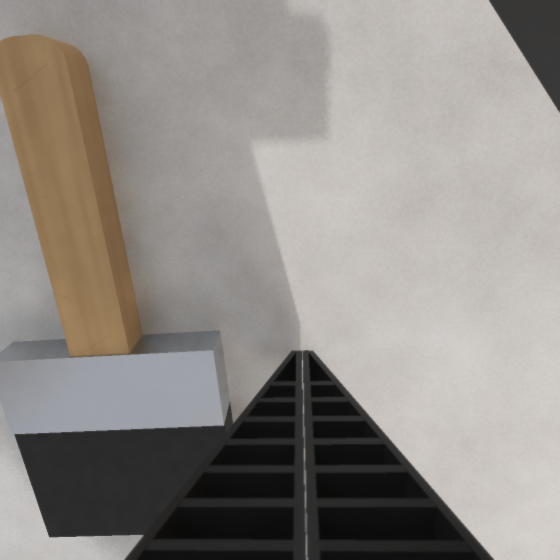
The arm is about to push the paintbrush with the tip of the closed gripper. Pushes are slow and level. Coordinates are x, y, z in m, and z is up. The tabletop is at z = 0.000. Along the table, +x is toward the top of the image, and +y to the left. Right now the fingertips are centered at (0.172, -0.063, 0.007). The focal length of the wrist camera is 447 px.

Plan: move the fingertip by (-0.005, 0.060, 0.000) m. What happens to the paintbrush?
It slides along with almost no turn.
